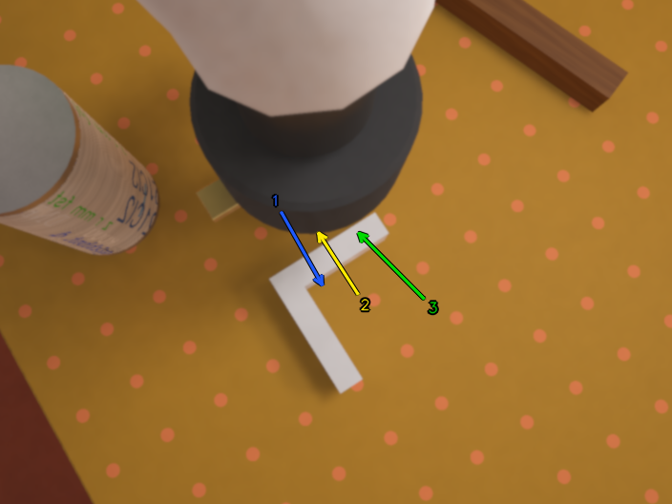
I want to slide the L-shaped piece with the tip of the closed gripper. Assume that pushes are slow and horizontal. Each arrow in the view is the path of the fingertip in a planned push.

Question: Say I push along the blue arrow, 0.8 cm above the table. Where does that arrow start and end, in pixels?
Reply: From (281, 212) to (322, 284)

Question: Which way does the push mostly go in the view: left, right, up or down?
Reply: down

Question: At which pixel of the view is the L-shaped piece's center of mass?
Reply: (326, 294)

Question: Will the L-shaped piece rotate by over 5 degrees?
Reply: No
